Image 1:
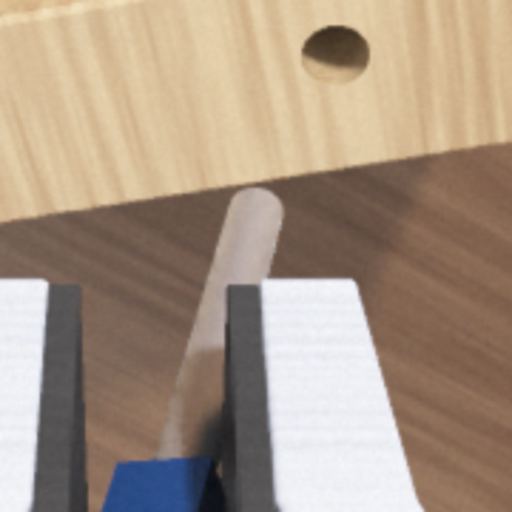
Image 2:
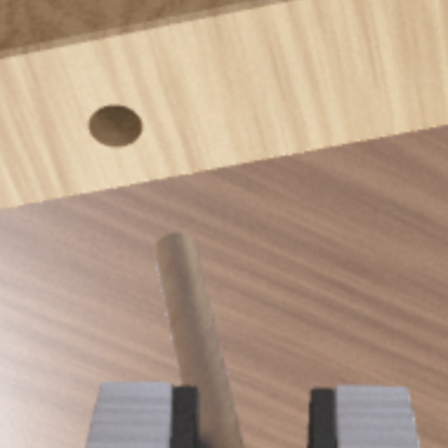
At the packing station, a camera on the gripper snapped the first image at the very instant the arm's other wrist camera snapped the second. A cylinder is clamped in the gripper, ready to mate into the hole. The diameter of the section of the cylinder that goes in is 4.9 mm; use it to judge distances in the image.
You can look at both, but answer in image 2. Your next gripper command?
Tilt the cylinder's tail end 9° left, pivoting on its tip. Shift the cylinder 7.3 mm left and 2.1 mm away from the camera. Then slide it straight in.
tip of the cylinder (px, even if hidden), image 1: [257, 206]
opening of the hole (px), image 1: [335, 55]
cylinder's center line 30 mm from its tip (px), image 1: [195, 429]
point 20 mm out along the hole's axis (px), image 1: [341, 171]
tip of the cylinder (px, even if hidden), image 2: [174, 245]
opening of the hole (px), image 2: [115, 126]
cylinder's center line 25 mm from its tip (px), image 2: [211, 414]
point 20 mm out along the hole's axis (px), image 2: [109, 235]
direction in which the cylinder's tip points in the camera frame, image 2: [-0.20, -0.67, 0.71]
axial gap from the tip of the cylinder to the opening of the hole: 23.5 mm
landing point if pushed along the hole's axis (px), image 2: [175, 115]
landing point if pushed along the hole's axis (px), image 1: [258, 68]
